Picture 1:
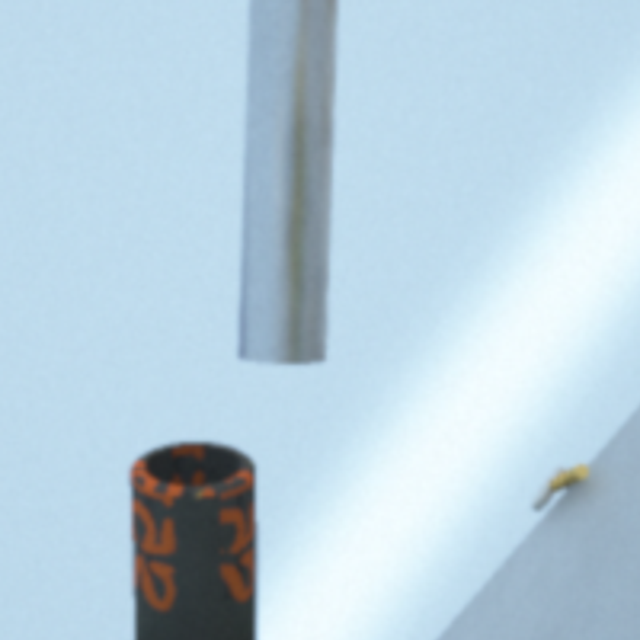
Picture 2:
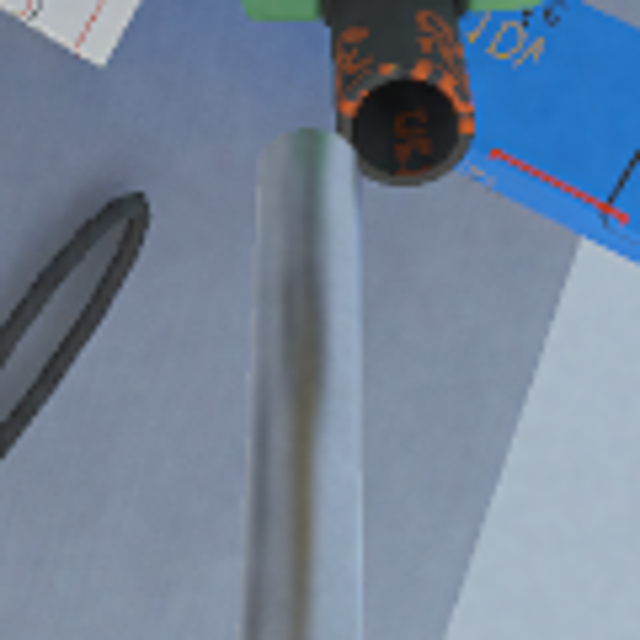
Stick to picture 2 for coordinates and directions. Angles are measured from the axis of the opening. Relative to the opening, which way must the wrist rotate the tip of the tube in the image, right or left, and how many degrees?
Left, 2.4 degrees
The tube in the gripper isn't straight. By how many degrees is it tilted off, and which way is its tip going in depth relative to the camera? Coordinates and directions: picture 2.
12.8°, tip toward the camera
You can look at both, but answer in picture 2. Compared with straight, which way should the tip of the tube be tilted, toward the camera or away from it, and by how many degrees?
Away from the camera, 12.8°
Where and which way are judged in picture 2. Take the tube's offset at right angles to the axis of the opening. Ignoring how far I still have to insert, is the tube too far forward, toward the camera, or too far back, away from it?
It's too far forward.
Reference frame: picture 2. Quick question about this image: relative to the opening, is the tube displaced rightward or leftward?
It's displaced leftward.
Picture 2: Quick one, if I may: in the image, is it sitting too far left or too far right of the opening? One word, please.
left
